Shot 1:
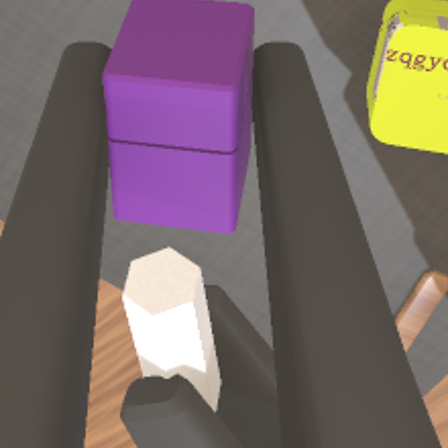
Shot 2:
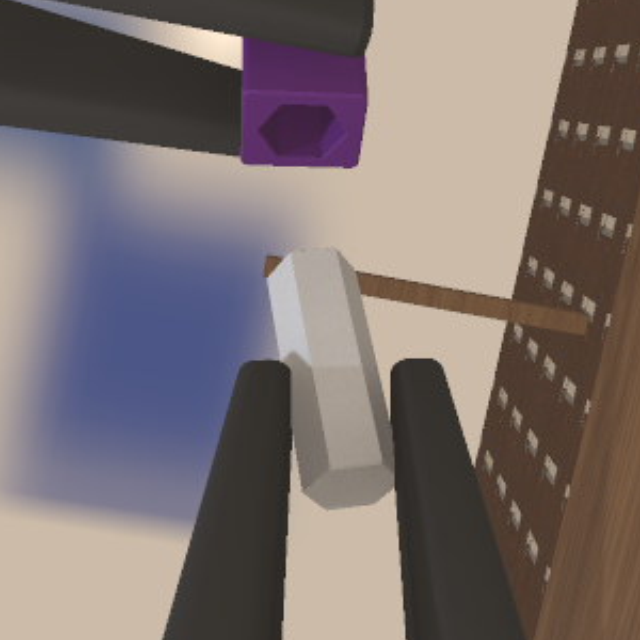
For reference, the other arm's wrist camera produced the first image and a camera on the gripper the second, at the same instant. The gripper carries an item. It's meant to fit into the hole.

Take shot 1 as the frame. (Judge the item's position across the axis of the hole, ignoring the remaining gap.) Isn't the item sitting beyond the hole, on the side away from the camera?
Yes

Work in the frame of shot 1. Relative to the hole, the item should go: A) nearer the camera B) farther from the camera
A

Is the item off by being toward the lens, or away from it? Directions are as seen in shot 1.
Away from the lens, 2 mm.

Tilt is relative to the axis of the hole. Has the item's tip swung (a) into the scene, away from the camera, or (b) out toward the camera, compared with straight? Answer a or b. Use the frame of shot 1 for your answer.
b

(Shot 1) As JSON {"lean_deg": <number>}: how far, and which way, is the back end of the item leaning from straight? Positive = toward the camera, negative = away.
{"lean_deg": -6}

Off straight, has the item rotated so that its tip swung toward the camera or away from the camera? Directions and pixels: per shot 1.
Toward the camera

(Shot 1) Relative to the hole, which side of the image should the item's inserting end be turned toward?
Right

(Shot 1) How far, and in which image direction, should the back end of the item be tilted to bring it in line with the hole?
6° to the left

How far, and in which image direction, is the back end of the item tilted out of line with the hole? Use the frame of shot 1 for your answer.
6° to the right

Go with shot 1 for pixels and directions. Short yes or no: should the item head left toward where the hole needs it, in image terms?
No

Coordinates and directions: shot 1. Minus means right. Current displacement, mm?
4 mm
